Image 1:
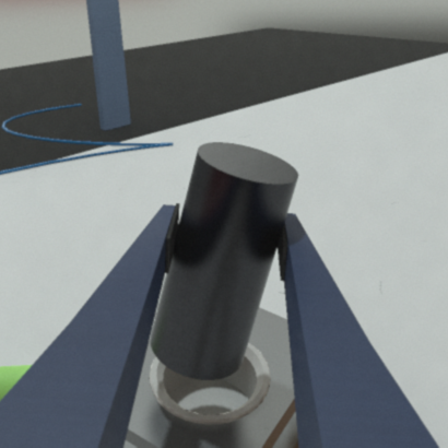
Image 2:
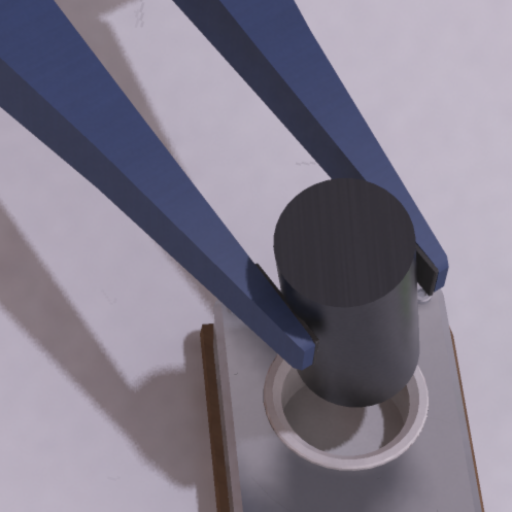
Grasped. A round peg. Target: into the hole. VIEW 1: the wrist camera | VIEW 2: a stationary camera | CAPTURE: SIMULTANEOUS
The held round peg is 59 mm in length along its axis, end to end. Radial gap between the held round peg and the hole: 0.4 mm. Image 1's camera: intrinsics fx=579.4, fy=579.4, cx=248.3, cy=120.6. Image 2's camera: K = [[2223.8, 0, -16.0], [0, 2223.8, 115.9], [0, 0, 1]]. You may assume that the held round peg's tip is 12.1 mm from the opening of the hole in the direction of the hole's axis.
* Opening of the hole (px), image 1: [210, 371]
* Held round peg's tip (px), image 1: [197, 346]
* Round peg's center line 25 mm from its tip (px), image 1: [217, 272]
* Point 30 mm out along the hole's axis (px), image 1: [216, 289]
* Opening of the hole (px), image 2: [345, 394]
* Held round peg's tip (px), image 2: [355, 347]
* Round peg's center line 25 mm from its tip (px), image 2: [350, 305]
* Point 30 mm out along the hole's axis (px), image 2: [352, 325]
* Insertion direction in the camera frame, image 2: [0.08, 0.60, 0.80]
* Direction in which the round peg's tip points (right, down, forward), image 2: [0.19, 0.45, 0.87]
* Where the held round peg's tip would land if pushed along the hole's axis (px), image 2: [352, 374]
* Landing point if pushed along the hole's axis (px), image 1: [195, 378]

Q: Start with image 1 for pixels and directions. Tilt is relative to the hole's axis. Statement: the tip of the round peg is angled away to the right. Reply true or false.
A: false

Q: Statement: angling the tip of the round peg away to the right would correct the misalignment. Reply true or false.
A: true

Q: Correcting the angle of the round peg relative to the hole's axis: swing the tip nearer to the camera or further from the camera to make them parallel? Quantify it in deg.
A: 5° further

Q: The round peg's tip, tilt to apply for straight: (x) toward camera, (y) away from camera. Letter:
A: y

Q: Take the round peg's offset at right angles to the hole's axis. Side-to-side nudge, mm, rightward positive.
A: 5 mm

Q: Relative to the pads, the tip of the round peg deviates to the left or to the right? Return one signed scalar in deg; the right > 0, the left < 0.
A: -10

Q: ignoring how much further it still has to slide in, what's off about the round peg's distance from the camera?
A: it's too close

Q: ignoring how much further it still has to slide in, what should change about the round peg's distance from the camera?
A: make it farther

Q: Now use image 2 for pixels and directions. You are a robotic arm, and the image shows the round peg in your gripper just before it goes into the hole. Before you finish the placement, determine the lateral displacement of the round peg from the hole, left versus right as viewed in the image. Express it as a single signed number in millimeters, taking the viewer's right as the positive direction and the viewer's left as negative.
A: +1 mm
